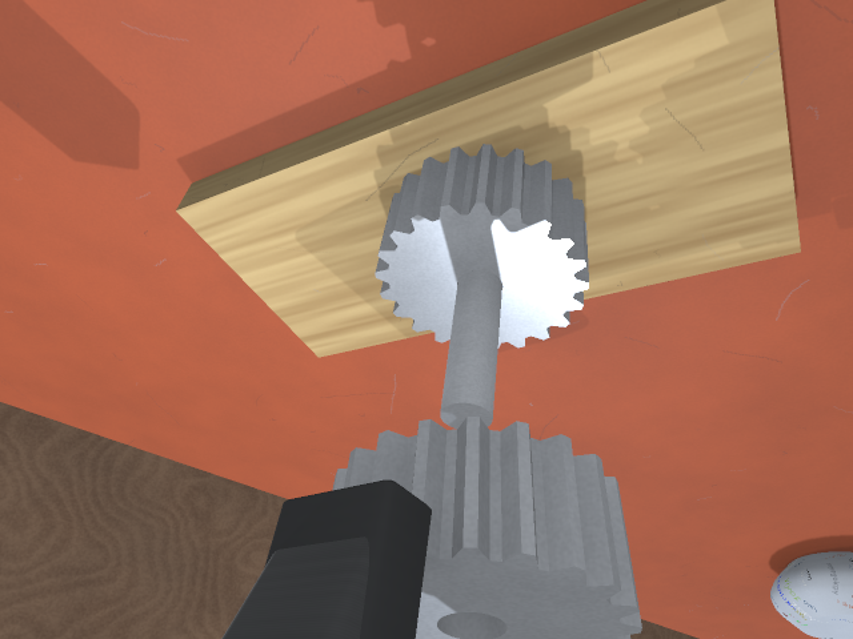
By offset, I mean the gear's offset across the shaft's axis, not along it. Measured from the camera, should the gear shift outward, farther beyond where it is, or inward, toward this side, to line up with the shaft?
Outward
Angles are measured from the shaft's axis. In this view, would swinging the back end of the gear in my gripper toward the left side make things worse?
No
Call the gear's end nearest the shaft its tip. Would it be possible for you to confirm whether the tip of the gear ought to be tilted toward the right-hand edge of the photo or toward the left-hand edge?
It ought to be tilted toward the right-hand edge.
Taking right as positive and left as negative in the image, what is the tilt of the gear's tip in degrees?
-3.3°
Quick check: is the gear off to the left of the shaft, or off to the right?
It's off to the right.
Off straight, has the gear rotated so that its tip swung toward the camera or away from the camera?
Away from the camera
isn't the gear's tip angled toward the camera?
no
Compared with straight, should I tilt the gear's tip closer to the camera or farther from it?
Closer to the camera.
